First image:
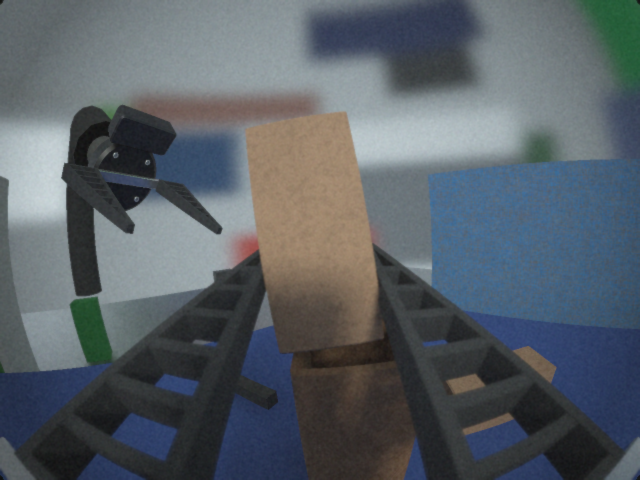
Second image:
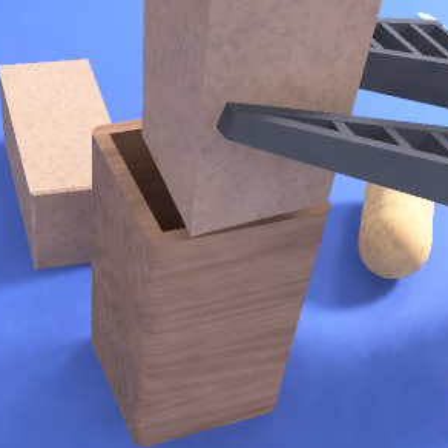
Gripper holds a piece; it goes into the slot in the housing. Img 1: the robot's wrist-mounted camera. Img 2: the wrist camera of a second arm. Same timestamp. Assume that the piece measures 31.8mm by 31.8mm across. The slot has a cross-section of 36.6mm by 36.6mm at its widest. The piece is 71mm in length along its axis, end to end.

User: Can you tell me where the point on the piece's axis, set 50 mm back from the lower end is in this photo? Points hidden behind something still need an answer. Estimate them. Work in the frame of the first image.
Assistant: (308, 191)
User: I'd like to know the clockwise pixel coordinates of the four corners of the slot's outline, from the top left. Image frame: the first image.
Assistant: (307, 323), (388, 316), (417, 356), (302, 369)
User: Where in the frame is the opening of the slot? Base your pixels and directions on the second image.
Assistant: (208, 167)
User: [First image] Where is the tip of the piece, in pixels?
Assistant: (330, 330)
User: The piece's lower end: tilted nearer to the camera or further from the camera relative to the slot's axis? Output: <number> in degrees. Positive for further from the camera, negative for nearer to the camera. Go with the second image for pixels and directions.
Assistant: 7
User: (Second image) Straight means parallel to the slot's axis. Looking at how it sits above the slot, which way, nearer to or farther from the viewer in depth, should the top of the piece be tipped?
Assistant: Away from the viewer
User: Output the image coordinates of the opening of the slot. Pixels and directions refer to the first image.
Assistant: (354, 339)
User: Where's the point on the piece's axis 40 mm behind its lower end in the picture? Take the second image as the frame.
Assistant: (253, 10)
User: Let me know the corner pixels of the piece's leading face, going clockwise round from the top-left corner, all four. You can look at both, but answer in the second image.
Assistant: (146, 140), (267, 113), (322, 203), (193, 235)
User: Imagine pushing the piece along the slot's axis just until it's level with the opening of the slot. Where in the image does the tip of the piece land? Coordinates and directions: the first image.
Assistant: (331, 342)
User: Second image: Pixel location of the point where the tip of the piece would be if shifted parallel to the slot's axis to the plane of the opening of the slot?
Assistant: (229, 189)
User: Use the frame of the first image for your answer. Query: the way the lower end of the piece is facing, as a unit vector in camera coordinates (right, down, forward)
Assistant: [0.16, 0.99, 0.00]
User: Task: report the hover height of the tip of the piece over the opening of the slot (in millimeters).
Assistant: 5.0 mm
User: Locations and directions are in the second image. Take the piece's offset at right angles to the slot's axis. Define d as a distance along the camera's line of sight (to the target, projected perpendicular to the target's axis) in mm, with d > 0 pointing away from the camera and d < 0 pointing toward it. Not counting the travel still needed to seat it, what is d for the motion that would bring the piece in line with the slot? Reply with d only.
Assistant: 6.9
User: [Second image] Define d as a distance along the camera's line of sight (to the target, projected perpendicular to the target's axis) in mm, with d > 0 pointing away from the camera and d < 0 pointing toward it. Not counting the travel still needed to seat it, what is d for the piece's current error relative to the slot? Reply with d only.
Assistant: -6.9
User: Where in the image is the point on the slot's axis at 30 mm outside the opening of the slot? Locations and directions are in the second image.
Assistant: (224, 47)
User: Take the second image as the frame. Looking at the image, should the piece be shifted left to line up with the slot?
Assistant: Yes
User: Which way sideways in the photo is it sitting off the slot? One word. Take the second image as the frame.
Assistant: right
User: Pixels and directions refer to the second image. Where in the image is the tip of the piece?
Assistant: (232, 170)
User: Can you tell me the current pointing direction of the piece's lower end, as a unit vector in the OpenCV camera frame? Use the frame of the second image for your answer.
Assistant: [-0.04, 0.54, 0.84]
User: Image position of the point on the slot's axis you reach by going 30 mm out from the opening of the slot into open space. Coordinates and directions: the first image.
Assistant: (351, 260)
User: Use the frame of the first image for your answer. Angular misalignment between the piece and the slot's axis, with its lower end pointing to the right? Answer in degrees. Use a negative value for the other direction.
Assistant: 6
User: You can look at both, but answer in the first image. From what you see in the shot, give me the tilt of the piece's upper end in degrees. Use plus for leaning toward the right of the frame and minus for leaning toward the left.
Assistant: -6°
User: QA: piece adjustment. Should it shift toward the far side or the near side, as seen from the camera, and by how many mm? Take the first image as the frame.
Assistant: Far side, 2.3 mm
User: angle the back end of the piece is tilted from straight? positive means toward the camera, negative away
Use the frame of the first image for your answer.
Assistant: -4°
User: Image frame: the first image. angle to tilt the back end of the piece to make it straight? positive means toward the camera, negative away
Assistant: +4°
